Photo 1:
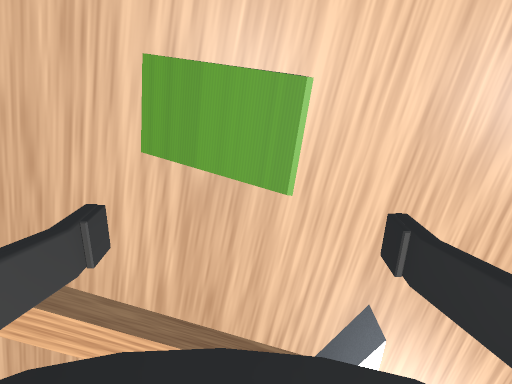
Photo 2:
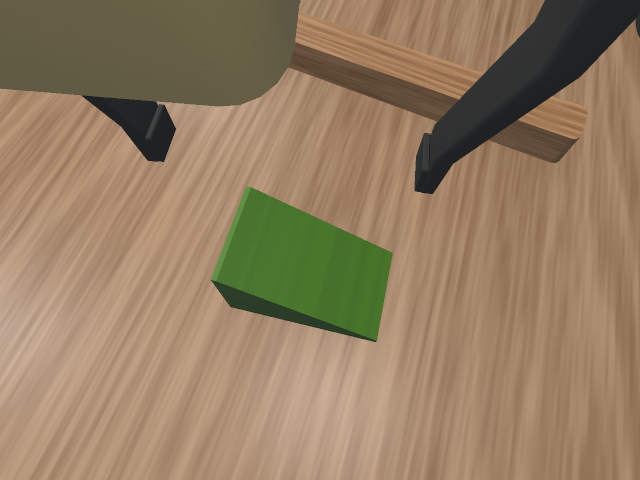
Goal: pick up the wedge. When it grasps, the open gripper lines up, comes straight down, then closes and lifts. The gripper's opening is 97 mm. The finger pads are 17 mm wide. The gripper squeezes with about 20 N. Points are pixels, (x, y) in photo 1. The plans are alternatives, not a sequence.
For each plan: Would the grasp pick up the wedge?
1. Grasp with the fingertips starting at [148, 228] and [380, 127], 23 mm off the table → No
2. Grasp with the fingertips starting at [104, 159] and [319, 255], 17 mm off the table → No
